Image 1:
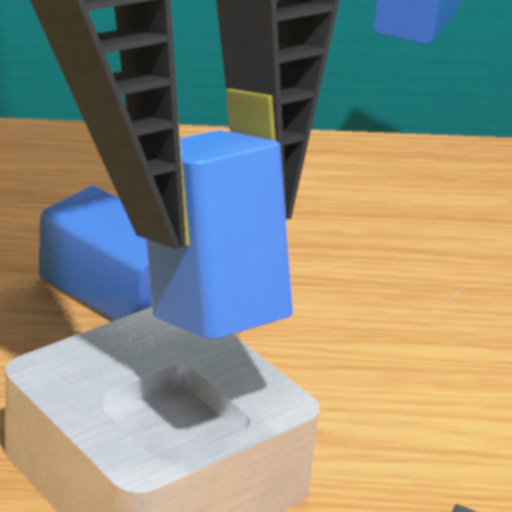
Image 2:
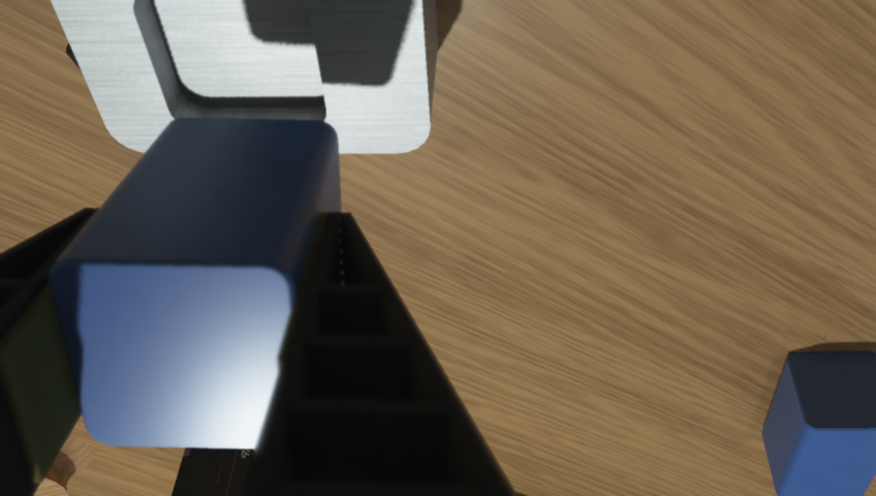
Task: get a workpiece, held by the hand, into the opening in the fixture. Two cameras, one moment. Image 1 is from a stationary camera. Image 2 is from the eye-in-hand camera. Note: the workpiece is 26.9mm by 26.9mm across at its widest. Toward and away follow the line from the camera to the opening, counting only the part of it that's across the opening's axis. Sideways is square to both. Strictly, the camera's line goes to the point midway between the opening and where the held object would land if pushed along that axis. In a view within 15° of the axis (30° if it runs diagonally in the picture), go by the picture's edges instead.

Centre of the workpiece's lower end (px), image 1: (222,315)
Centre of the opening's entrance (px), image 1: (173,410)
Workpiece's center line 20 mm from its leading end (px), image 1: (215,239)
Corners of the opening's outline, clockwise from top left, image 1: (90,398), (183,361), (258,424), (162,466)
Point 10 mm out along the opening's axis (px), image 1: (175,379)
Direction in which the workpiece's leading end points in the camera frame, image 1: [0.11, 0.98, 0.14]
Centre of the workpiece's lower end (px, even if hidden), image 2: (258,196)
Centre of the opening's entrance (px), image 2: (234,64)
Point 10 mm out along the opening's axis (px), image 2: (221,97)
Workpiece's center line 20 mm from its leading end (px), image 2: (230,257)
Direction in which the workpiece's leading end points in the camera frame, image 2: [0.01, -0.49, 0.87]
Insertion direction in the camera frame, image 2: [0.05, -0.73, 0.68]
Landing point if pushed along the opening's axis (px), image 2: (290,86)
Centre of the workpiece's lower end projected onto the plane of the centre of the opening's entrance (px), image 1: (214,409)
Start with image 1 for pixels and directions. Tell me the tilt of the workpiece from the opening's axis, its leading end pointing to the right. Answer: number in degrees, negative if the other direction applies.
9
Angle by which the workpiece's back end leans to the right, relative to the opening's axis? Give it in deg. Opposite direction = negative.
-9
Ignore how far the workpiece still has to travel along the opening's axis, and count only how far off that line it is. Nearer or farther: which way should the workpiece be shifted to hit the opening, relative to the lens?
Nearer
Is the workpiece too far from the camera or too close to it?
Too far from the camera, by 2.5 mm.
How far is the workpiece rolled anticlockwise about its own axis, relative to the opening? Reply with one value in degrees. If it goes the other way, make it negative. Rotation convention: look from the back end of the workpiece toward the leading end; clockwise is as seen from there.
-3
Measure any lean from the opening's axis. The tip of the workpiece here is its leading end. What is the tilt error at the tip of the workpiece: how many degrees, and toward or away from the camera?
16° toward the camera
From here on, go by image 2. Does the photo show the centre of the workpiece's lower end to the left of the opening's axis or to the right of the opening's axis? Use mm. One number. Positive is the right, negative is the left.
10.7
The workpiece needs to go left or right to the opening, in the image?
Left
